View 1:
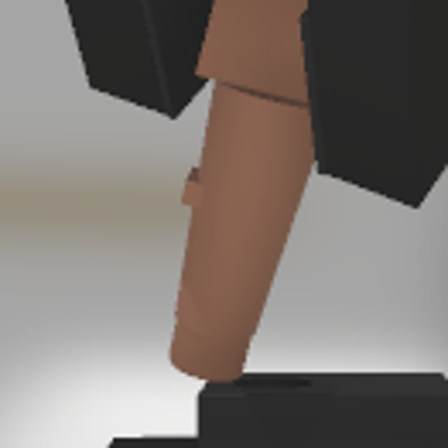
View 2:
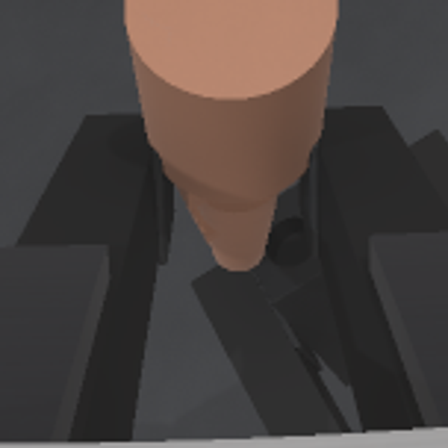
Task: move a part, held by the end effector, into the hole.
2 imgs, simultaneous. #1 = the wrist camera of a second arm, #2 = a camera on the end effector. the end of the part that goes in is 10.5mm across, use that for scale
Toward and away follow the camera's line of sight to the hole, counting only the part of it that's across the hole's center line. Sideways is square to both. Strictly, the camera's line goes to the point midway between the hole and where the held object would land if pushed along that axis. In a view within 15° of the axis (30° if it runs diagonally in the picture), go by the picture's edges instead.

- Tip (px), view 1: (205, 365)
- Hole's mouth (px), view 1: (273, 383)
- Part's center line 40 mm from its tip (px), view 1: (276, 83)
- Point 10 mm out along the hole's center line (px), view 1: (273, 308)
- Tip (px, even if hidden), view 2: (238, 247)
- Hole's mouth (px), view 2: (291, 241)
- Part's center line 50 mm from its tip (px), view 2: (234, 140)
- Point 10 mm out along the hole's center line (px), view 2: (275, 219)
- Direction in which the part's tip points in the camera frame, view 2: [-0.07, 0.43, 0.90]
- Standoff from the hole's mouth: 1.9 mm
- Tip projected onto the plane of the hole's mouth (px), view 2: (241, 251)
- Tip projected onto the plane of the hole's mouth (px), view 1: (205, 379)

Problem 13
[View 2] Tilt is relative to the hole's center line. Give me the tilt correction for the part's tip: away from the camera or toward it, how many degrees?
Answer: Toward the camera, 16.9°

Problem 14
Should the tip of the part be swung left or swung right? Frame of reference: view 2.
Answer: It should be swung right.

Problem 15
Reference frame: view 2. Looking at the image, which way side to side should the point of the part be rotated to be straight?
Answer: Right

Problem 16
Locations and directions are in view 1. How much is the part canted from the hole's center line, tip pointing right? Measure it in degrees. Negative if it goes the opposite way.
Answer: -13.6

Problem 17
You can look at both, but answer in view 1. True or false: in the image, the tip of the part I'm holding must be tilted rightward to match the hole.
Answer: True

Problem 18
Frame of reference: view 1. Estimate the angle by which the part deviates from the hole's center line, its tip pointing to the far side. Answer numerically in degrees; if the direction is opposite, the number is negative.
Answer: 16.0
